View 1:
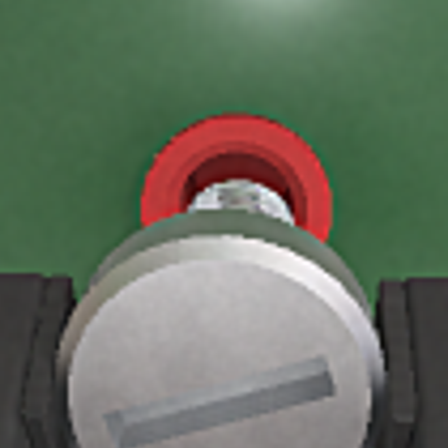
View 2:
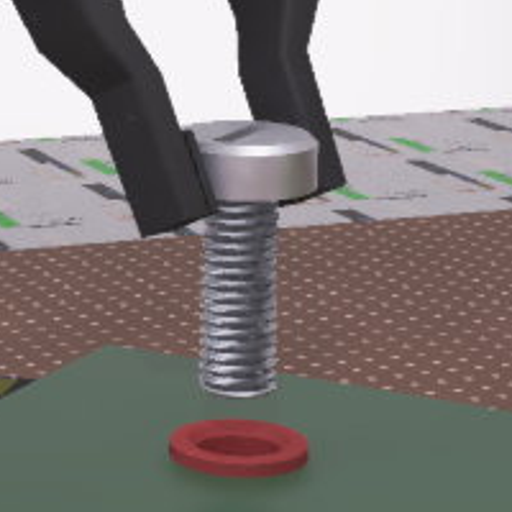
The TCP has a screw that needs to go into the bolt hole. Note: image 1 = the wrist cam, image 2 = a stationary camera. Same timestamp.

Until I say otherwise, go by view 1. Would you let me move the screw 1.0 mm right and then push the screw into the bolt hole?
Not yet. That move goes the wrong way. Shift the screw 1.0 mm left. Then push it straight in.
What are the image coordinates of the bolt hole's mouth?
(235, 211)
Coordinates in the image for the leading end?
(239, 233)
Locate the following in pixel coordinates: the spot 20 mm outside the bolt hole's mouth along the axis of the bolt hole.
(229, 251)
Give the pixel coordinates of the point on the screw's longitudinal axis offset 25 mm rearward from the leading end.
(231, 294)
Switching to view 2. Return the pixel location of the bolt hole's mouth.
(239, 439)
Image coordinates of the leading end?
(236, 388)
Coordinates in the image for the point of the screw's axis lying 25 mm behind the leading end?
(239, 270)
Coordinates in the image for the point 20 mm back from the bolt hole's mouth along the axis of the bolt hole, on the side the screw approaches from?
(241, 346)
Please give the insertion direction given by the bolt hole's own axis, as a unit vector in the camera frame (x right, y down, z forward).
[0.00, 0.99, 0.16]
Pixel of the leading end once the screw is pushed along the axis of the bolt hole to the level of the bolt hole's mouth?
(235, 440)
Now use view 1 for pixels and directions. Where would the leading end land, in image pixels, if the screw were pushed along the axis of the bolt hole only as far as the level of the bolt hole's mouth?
(242, 212)
